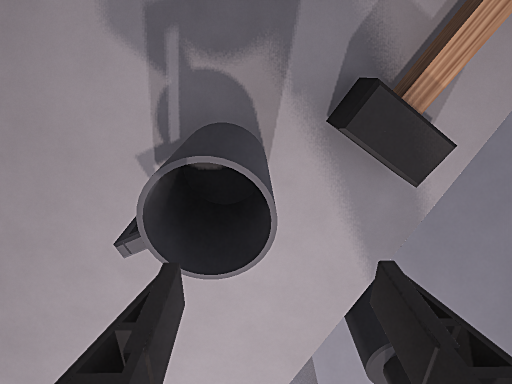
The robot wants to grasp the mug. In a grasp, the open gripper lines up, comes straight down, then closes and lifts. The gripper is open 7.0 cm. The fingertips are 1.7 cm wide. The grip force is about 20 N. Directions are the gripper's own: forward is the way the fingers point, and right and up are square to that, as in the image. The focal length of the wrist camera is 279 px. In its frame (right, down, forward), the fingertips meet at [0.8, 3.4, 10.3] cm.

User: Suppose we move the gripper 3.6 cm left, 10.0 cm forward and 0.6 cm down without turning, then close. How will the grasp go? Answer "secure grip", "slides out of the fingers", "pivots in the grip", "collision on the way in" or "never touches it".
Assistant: collision on the way in
